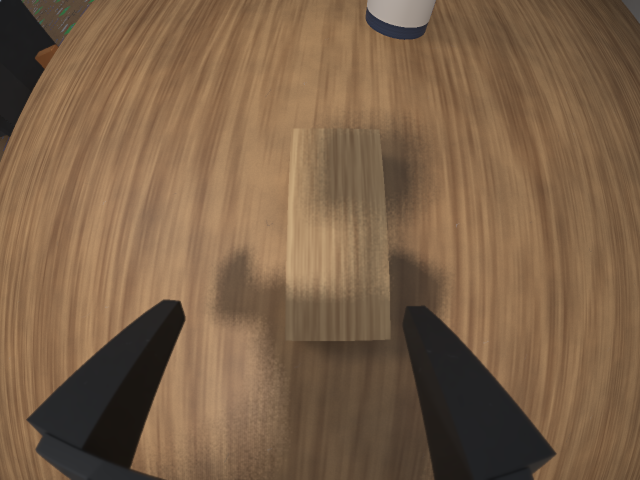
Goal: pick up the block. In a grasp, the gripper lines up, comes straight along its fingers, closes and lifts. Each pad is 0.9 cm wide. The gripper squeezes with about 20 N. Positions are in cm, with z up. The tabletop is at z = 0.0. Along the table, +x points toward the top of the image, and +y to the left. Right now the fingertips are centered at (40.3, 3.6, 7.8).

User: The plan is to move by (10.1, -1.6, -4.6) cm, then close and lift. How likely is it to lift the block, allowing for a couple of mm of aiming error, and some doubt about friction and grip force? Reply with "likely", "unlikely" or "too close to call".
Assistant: unlikely

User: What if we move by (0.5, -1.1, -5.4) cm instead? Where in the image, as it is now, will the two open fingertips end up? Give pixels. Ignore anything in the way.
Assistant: (249, 302) and (396, 304)

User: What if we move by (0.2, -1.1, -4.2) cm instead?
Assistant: (242, 306) and (402, 308)

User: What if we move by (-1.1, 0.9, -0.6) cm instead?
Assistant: (169, 336) and (375, 346)
